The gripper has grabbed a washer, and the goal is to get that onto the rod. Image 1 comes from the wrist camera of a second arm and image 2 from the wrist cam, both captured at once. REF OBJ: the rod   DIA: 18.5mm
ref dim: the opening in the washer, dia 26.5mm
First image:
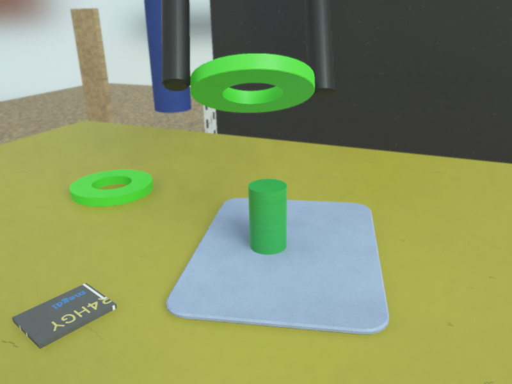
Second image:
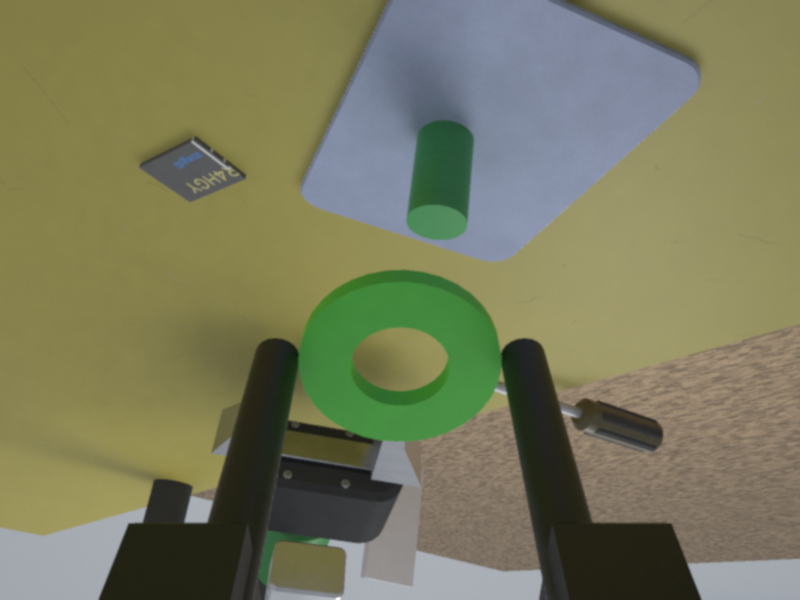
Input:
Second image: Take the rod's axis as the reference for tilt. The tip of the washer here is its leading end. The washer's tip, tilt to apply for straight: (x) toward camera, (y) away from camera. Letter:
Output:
x
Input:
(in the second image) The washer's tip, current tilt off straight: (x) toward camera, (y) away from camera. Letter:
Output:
y
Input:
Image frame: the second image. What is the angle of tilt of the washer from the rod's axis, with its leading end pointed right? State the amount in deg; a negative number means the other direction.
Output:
-5
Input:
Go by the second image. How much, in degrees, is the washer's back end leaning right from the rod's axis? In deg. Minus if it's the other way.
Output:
5
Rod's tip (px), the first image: [267, 185]
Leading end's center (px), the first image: [252, 94]
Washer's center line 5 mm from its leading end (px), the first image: [252, 83]
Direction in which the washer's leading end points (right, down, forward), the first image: [0.03, 0.99, -0.13]
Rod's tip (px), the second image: [436, 223]
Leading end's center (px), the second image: [400, 353]
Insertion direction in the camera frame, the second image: [0.11, -0.88, 0.47]
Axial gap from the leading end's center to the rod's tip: 44 mm
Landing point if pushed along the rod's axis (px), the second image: [416, 222]
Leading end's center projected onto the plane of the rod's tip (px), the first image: [254, 187]
